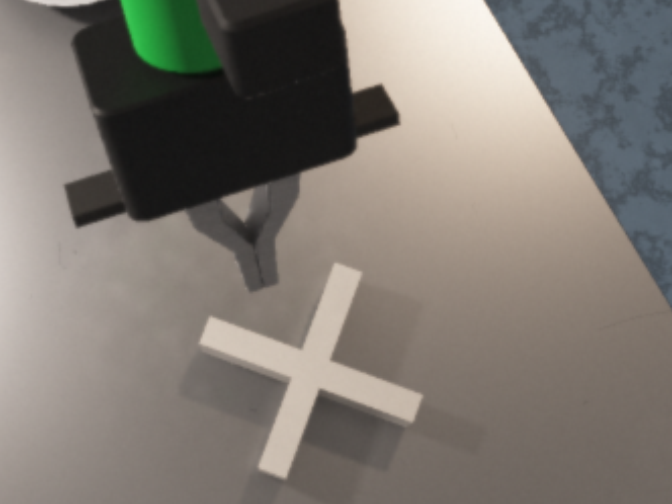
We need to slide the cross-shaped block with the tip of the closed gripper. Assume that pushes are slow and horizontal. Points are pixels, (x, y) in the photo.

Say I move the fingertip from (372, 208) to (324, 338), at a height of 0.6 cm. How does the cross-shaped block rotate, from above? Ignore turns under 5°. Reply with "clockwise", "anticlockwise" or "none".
none

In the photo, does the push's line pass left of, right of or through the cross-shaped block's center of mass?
Through it

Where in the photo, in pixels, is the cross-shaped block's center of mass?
(309, 372)

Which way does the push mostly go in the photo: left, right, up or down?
down
